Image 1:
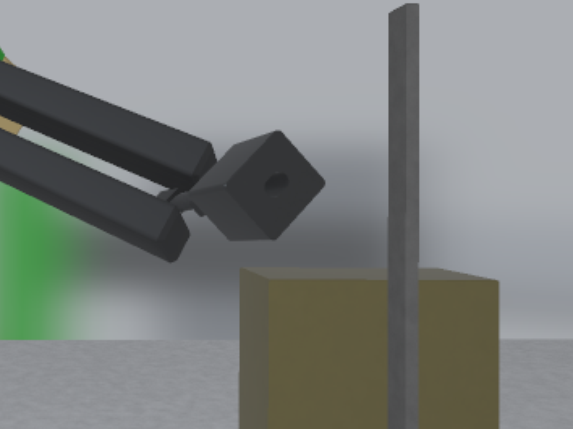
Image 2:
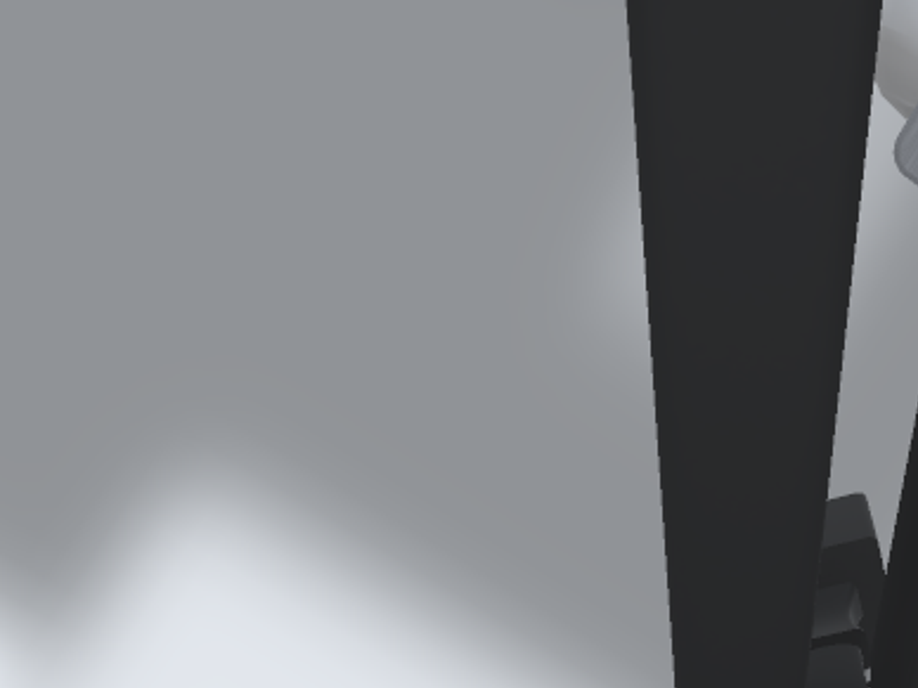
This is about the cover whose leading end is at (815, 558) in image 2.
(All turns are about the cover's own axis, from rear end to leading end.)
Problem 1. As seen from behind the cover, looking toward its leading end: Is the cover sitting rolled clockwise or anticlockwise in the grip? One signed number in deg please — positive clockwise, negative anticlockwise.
-16
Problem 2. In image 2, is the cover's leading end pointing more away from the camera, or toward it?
Away
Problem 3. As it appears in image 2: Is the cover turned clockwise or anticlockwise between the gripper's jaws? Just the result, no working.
Anticlockwise
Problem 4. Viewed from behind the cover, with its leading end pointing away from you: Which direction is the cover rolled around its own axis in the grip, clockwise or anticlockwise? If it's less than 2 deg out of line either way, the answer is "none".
Anticlockwise
